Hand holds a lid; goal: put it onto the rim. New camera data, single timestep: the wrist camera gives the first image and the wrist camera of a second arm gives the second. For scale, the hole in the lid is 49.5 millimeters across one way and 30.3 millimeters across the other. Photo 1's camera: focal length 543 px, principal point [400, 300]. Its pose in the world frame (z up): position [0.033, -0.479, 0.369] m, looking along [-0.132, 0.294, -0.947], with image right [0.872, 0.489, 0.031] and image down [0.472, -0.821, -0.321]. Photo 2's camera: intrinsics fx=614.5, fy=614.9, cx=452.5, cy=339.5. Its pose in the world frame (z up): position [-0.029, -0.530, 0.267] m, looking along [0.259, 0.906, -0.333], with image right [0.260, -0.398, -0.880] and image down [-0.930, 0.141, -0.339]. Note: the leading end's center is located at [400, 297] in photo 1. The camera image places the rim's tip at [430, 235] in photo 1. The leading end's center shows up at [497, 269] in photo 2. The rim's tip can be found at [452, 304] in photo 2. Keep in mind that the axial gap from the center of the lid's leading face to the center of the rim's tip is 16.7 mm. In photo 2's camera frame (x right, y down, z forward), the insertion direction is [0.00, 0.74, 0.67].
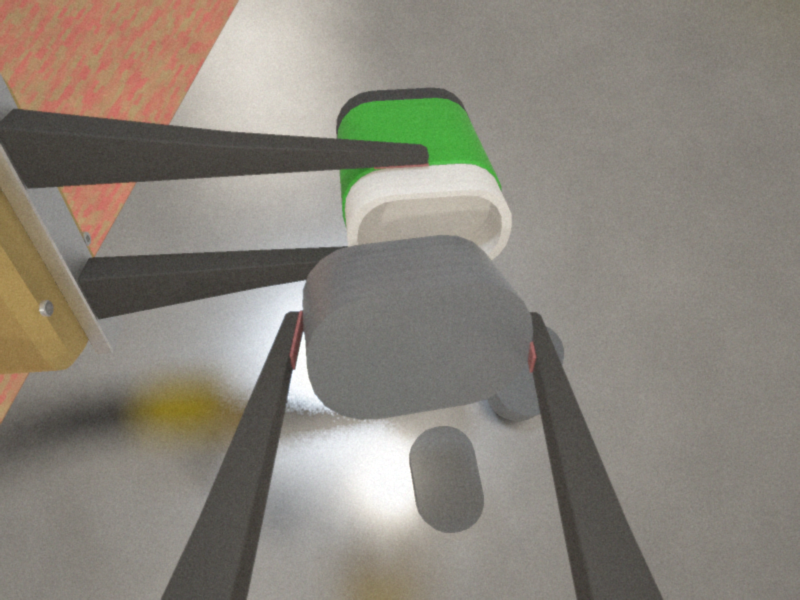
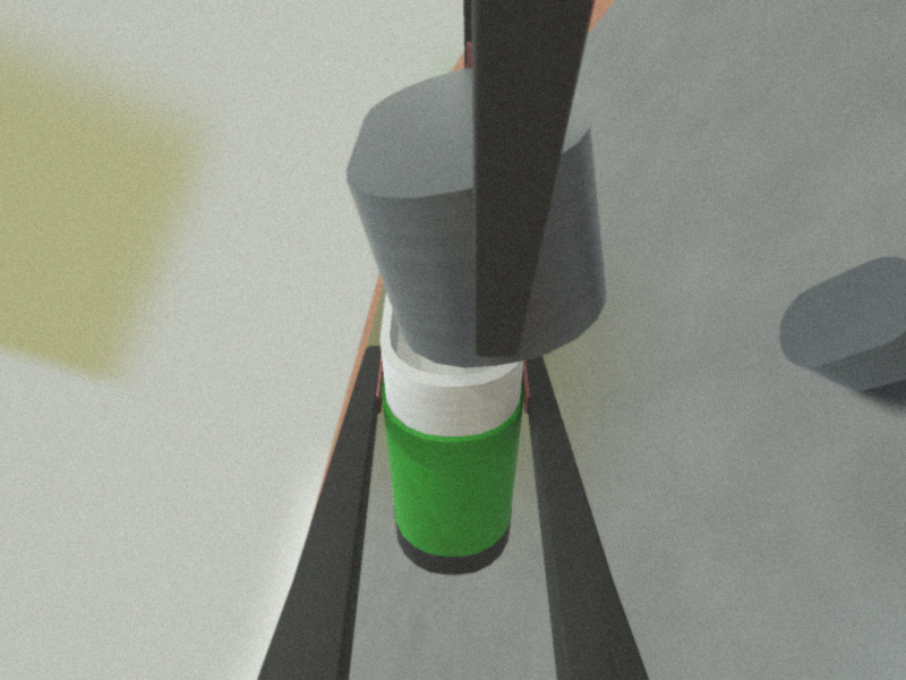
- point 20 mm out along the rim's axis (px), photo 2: [452, 222]
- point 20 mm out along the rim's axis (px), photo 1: [442, 279]
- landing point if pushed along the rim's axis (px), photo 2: [493, 337]
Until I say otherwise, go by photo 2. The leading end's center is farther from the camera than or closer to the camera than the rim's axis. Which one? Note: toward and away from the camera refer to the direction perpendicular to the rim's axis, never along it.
closer
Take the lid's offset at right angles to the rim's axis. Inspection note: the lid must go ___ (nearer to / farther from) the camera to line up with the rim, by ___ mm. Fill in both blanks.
Farther from, 10.4 mm
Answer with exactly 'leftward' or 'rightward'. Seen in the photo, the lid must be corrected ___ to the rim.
leftward
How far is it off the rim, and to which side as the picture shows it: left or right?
8.4 mm to the right
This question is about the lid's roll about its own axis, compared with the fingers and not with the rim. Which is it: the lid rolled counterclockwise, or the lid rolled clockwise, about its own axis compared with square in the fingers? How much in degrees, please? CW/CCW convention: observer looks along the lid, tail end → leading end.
counterclockwise, 2 degrees
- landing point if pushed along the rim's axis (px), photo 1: [394, 259]
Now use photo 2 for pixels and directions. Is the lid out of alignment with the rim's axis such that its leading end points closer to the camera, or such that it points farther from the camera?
closer
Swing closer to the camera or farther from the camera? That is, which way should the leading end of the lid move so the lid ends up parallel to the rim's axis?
farther
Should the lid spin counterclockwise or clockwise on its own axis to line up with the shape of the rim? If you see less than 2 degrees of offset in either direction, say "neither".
neither
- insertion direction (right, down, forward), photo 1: [-0.12, -0.68, 0.73]
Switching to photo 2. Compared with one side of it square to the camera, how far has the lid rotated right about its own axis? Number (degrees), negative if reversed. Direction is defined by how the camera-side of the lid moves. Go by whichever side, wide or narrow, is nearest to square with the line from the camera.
-3
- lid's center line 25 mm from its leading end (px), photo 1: [420, 347]
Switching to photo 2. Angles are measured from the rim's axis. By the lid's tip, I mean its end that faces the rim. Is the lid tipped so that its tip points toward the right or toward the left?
Its tip points toward the right.
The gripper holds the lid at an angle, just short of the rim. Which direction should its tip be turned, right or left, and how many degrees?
Left, 13 degrees
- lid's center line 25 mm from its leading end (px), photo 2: [467, 135]
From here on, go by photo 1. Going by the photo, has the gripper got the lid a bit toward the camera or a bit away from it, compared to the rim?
A bit away from the camera, 5.9 mm.
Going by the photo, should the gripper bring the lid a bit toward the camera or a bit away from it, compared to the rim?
A bit toward the camera, 5.9 mm.
